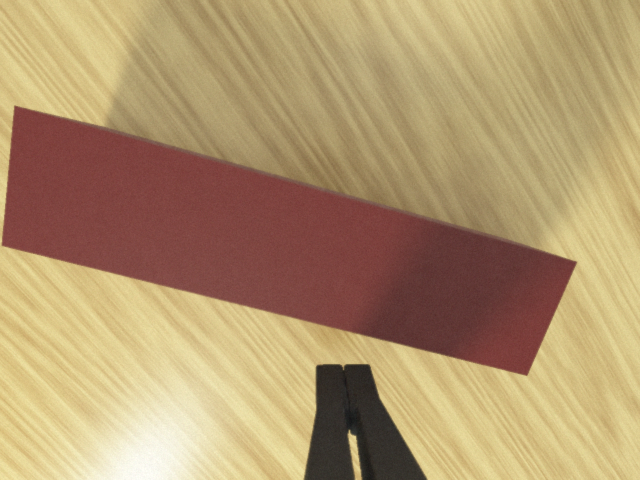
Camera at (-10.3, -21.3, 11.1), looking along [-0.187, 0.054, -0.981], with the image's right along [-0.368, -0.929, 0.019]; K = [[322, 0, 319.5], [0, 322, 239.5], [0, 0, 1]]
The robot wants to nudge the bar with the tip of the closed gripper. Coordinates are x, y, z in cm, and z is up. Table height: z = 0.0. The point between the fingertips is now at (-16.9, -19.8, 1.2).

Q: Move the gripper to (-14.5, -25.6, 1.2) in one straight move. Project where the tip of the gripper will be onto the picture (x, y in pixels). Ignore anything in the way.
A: (484, 250)

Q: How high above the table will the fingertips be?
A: 1.2 cm

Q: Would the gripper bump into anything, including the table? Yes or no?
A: Yes
